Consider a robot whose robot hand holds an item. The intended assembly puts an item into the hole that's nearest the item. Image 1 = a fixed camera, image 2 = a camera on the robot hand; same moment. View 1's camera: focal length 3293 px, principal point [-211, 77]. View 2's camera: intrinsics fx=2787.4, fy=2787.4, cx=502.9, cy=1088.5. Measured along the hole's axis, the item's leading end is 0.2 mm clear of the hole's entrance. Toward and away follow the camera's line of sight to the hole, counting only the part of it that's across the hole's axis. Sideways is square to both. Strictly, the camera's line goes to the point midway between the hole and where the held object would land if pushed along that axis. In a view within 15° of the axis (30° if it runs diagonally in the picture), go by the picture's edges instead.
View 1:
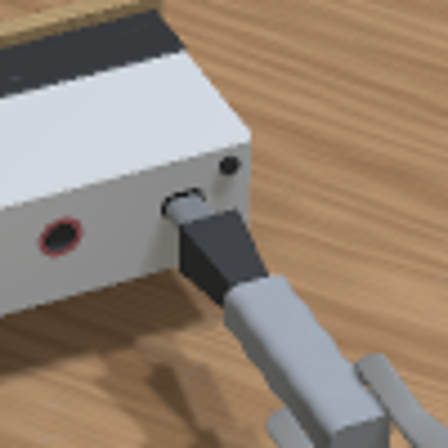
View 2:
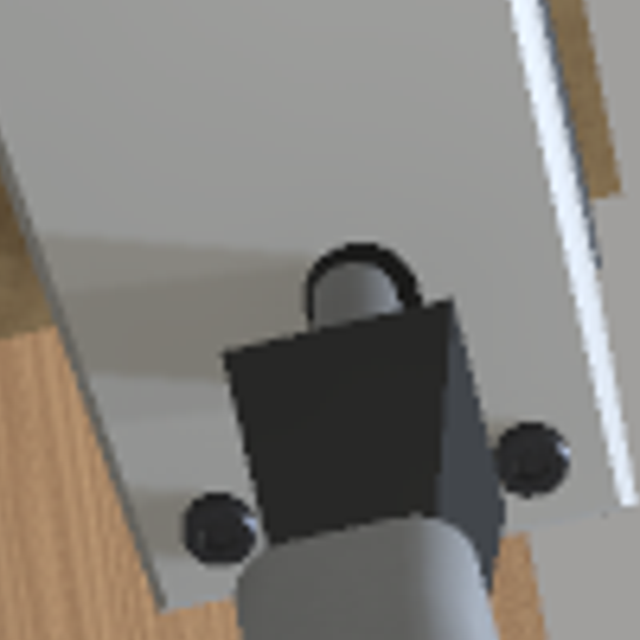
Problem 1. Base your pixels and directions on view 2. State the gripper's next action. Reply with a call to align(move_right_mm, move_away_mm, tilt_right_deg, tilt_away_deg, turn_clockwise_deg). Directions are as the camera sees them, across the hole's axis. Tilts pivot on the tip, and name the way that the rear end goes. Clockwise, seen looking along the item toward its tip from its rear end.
align(0.4, 0.0, 0, 0, 0)
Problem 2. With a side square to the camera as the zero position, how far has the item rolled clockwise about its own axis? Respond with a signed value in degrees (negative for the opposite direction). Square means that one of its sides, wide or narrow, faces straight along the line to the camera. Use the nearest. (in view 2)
-12
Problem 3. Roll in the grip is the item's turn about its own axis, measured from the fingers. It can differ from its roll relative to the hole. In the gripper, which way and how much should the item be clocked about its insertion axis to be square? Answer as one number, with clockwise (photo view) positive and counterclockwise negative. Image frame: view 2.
-24°
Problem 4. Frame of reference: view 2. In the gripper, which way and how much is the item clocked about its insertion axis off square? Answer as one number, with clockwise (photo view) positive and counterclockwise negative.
24°
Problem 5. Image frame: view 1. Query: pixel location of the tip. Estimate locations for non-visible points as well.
[182, 205]
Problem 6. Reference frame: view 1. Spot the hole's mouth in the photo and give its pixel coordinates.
[182, 203]
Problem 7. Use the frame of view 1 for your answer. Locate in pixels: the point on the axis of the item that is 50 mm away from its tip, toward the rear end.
[293, 353]
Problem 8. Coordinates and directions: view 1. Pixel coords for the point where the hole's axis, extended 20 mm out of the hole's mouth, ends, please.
[225, 260]
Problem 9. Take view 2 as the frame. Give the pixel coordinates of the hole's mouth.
[369, 326]
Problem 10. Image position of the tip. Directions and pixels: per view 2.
[363, 328]
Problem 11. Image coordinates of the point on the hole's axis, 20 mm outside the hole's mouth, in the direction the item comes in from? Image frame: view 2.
[377, 507]
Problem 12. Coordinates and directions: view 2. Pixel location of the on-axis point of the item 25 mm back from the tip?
[372, 560]
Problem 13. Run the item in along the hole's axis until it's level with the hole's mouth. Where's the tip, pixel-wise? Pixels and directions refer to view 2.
[362, 327]
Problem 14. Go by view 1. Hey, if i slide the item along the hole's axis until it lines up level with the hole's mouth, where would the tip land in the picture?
[182, 205]
